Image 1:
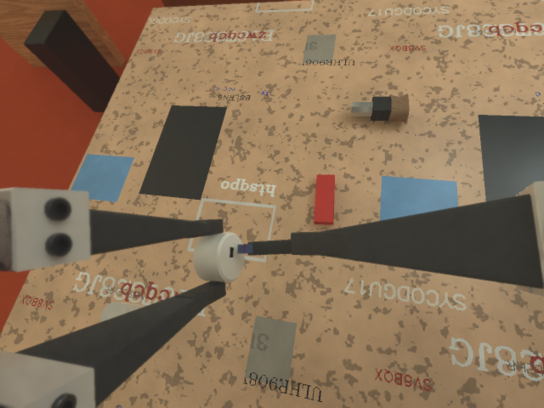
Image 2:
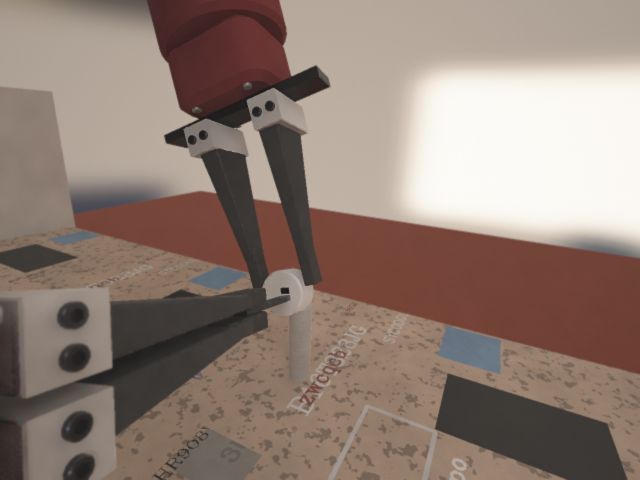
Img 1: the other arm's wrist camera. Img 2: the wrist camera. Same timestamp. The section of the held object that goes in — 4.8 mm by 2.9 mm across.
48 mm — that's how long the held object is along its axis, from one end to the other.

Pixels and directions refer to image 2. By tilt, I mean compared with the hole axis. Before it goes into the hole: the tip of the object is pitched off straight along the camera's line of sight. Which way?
Away from the lens
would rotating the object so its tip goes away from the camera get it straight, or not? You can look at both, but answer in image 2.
no
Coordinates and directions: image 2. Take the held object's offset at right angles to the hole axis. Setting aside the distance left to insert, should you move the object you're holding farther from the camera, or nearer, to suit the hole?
Farther
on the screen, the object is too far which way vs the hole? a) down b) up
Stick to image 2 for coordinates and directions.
a
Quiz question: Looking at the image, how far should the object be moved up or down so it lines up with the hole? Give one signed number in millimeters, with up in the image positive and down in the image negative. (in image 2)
+4 mm
